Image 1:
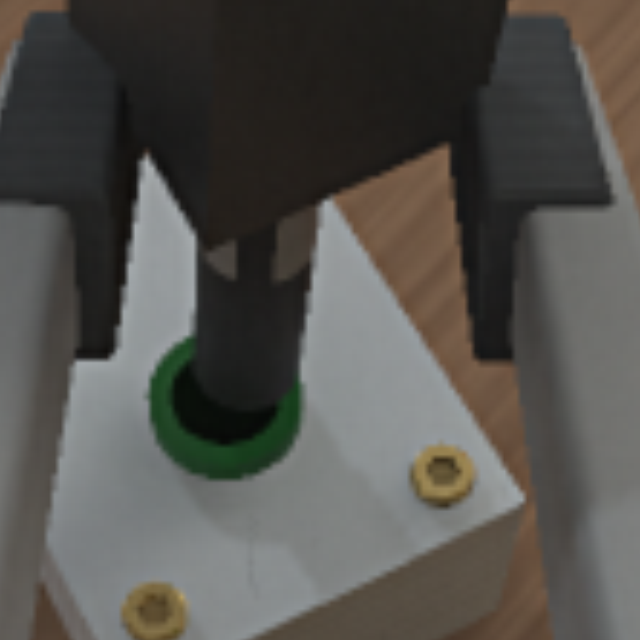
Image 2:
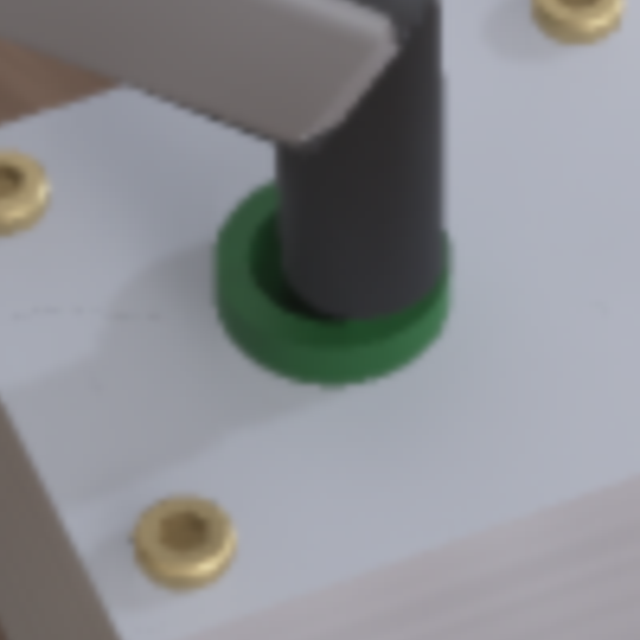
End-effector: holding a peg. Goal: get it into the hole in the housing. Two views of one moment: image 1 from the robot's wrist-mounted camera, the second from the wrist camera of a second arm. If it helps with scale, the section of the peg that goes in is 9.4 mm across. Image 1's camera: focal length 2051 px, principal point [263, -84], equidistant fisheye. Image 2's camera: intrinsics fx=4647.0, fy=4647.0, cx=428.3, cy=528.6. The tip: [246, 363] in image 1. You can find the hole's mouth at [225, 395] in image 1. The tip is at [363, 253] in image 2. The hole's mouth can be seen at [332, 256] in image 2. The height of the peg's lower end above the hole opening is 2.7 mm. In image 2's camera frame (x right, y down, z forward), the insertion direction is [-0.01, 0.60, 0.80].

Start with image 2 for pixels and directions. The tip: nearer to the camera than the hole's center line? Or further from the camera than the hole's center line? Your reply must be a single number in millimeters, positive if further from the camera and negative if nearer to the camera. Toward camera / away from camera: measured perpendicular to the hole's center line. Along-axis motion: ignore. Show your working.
Image 2: tip at [363, 253], hole at [332, 256]
Image 1: tip at [246, 363], hole at [225, 395]
Let g be the gap along the axis, d the offset away from image 2's camera, and s the offset to the right in image 2
s ≈ 1.8 mm
In image 2 it looks 0.2 mm out along the axis: 0.65 g + 0.76 d = 0.2
In image 1 it looks 2.0 mm across the axis (right is positive): -1.0 d - 0.01 s = 2.0
Solving: g = 2.7 mm, d = -2.0 mm
Answer: -2.0
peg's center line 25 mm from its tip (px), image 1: [257, 224]
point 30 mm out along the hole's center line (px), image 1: [215, 225]
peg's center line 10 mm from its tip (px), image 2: [359, 143]
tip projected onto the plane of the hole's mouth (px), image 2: [363, 283]
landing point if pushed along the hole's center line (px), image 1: [247, 376]
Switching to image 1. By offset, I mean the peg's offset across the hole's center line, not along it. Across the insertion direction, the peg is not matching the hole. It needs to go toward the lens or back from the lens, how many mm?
Toward the lens, 1.8 mm.
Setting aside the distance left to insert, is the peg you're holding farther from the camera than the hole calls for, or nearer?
Farther
